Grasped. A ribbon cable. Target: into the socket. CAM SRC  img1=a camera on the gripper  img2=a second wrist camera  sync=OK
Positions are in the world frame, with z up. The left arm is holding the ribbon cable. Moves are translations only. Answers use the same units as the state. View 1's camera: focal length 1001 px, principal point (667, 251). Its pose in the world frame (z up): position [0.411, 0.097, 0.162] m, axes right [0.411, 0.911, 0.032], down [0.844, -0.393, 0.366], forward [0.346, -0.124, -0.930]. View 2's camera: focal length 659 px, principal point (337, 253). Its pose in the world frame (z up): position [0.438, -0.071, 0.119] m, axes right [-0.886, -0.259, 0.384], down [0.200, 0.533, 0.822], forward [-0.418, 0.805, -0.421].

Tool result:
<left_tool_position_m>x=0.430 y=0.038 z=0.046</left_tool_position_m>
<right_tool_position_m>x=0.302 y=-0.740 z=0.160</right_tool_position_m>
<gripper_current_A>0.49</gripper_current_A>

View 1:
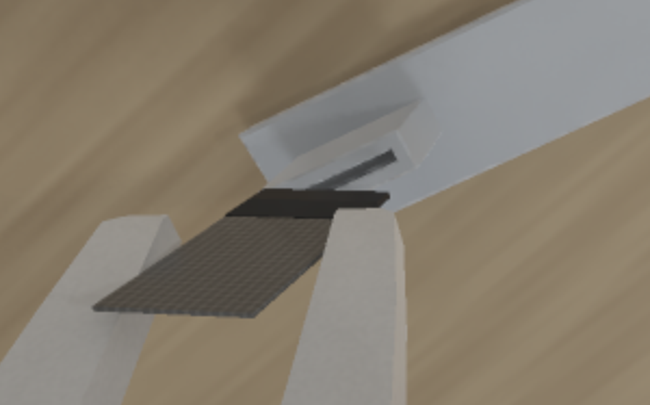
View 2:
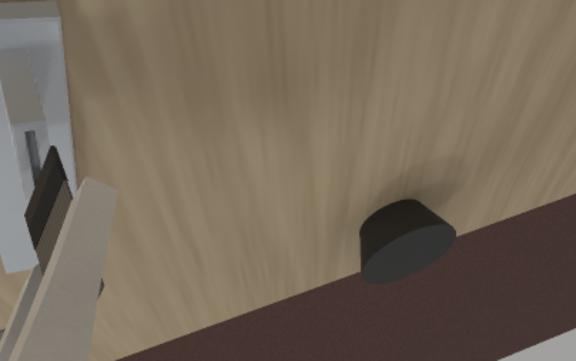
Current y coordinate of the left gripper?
0.038 m

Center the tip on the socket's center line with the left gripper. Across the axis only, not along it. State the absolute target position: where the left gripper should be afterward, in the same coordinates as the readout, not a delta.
x=0.430 y=0.038 z=0.046

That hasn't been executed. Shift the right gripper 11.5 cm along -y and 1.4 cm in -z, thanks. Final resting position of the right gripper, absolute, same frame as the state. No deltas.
x=0.302 y=-0.855 z=0.146
